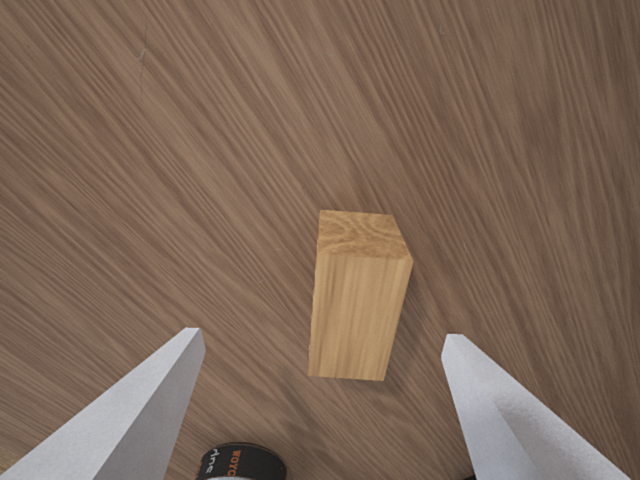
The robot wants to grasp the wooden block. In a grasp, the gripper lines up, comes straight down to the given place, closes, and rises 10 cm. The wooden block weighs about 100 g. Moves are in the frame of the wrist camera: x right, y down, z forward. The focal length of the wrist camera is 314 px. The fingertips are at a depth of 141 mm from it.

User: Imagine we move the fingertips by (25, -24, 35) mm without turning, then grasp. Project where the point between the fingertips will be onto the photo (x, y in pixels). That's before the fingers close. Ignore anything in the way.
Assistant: (366, 279)

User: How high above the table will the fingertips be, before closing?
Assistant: 24 mm

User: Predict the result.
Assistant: It's held firmly, and lifts cleanly.

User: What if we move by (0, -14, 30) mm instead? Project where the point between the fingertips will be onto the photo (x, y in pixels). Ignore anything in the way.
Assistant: (322, 298)

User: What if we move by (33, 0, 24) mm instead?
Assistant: (384, 327)
